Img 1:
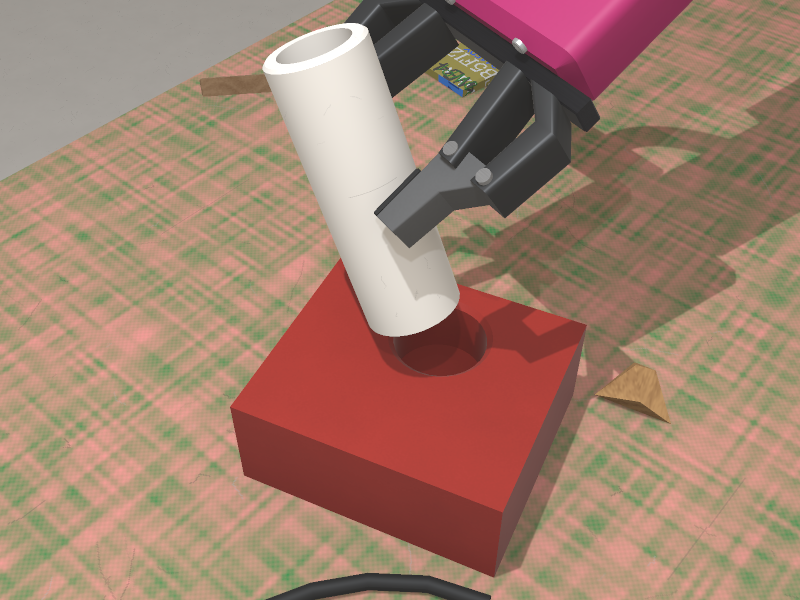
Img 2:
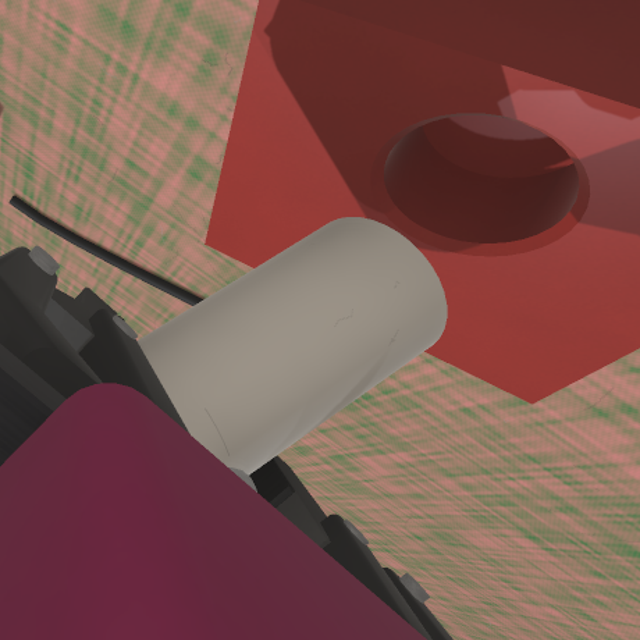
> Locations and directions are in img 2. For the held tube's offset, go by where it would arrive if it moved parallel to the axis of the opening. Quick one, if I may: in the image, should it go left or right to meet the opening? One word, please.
right

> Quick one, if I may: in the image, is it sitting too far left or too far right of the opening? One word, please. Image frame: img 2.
left

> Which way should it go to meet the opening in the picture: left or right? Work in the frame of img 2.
Right

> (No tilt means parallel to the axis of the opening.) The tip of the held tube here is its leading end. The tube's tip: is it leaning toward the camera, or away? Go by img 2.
away

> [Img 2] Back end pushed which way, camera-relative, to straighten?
Away from the camera.

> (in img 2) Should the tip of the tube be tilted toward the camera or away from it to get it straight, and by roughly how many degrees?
Toward the camera, 6°

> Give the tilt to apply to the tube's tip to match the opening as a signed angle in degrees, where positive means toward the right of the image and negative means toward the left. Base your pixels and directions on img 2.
-21°

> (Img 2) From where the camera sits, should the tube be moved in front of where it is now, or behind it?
in front
